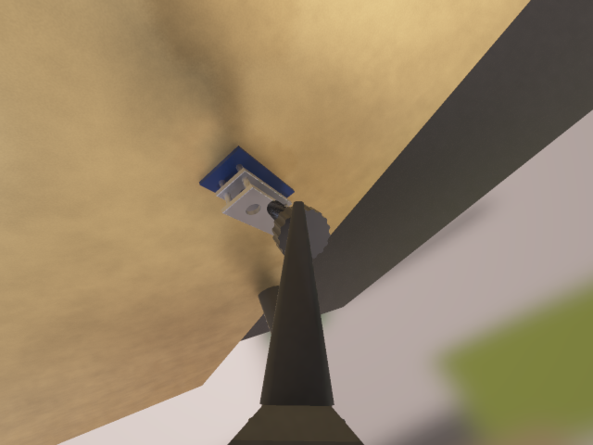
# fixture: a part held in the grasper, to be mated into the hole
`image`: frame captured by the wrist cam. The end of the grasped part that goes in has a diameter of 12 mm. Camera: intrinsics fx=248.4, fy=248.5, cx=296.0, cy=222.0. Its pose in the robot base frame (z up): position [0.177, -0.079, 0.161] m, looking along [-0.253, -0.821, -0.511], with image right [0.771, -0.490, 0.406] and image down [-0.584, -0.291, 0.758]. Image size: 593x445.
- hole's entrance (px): [253, 209]
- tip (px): [274, 208]
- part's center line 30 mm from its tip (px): [288, 220]
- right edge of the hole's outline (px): [260, 206]
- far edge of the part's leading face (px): [278, 214]
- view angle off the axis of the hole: 52°
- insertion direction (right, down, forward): [-0.41, -0.76, 0.51]
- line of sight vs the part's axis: 22°
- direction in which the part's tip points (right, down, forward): [-0.35, -0.30, 0.89]
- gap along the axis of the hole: 1.3 cm
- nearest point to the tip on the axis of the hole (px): [259, 222]
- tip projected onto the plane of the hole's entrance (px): [268, 195]
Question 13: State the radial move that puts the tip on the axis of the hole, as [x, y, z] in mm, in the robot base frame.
[-16.7, -2.1, 0.0]
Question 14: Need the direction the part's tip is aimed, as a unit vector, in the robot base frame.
[-0.32, -0.47, -0.82]
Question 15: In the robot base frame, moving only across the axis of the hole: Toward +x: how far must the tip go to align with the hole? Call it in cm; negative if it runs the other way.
-1.7
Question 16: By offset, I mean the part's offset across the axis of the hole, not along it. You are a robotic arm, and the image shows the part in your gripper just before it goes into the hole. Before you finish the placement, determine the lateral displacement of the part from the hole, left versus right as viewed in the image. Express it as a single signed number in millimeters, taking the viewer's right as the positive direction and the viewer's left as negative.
+14 mm
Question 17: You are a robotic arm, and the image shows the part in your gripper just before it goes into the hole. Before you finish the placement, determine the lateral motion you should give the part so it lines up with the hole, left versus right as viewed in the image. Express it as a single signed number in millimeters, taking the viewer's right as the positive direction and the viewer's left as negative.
-14 mm
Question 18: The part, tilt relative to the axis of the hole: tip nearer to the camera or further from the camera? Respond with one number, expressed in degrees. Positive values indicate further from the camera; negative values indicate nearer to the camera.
34
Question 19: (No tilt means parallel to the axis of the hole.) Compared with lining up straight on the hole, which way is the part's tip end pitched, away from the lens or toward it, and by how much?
Away from the lens, 34°
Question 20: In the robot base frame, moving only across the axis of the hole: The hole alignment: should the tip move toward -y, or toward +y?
-y
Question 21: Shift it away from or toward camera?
Away
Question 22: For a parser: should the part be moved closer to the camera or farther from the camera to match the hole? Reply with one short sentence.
It should be moved farther from the camera.
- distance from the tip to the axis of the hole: 1.7 cm
